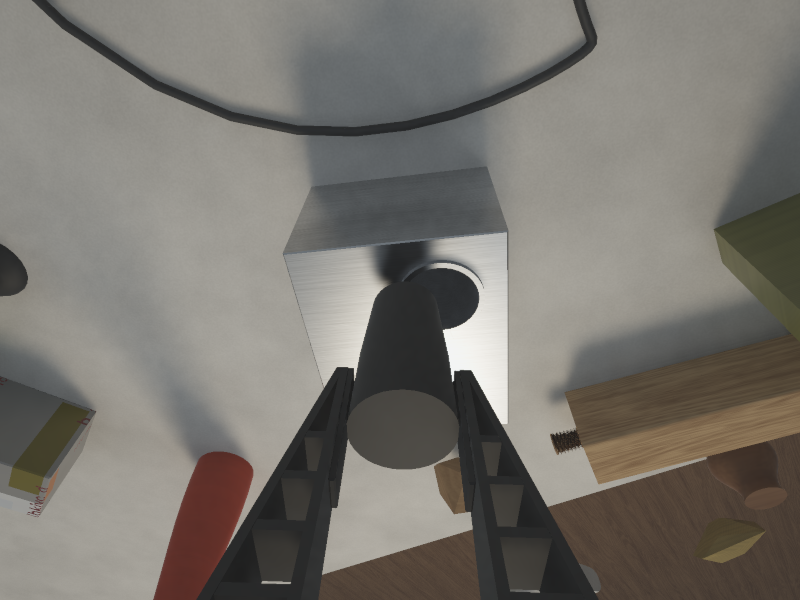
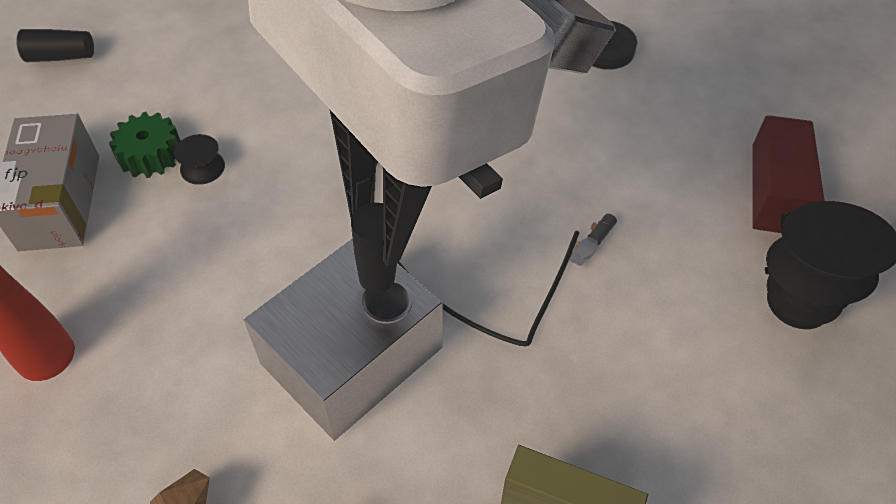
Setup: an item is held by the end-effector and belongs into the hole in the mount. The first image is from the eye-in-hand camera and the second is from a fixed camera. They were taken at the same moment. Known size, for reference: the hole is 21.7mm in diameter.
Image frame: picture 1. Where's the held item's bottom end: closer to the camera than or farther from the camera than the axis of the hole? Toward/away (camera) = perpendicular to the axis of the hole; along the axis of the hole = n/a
closer

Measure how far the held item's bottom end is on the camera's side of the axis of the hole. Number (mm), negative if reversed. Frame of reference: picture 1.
+2

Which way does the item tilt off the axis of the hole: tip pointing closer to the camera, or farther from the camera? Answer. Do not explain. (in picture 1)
farther

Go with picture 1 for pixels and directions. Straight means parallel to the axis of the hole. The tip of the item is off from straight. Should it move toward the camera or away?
toward
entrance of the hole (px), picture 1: (440, 300)
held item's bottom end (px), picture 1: (405, 309)
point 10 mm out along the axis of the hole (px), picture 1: (442, 322)
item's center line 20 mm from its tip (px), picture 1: (404, 355)
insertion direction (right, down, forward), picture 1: [0.03, -0.57, 0.82]
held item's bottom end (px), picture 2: (376, 277)
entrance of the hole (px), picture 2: (387, 300)
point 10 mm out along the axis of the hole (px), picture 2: (386, 288)
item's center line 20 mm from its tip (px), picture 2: (376, 253)
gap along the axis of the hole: 6 mm
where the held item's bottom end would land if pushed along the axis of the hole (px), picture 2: (377, 285)
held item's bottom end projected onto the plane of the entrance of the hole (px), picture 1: (405, 296)

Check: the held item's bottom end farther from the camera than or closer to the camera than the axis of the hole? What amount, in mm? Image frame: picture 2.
9 mm farther
